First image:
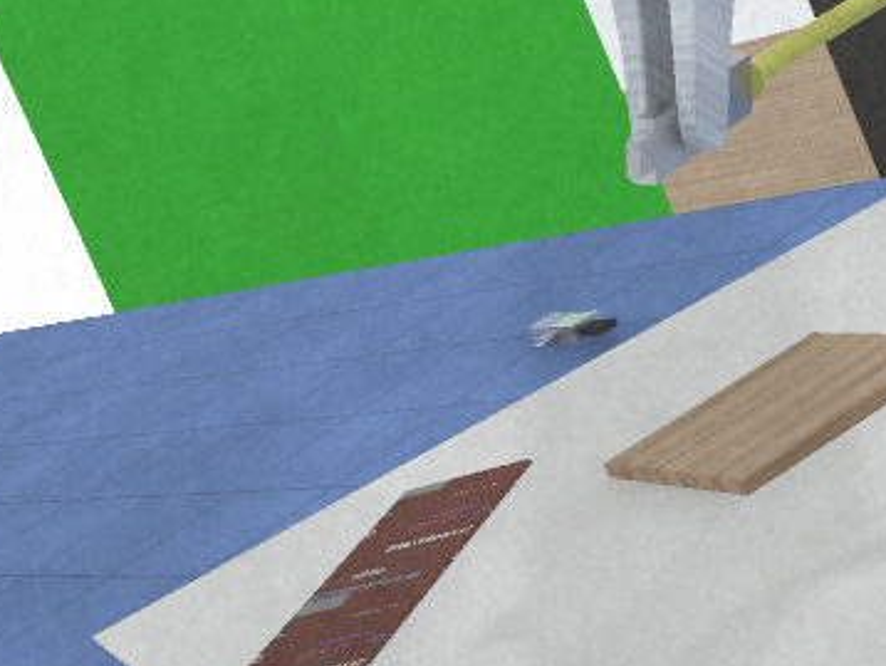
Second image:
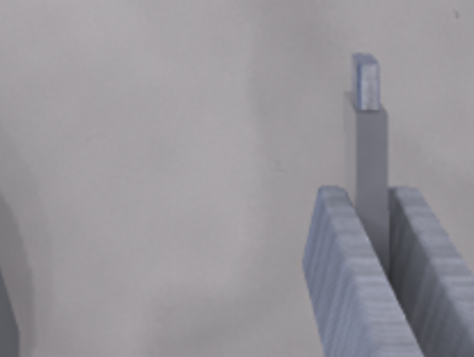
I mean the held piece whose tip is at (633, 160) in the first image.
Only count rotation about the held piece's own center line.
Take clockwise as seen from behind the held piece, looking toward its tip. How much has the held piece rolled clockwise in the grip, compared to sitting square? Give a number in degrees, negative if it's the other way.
-13
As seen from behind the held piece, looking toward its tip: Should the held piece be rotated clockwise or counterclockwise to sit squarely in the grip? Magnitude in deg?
13° clockwise
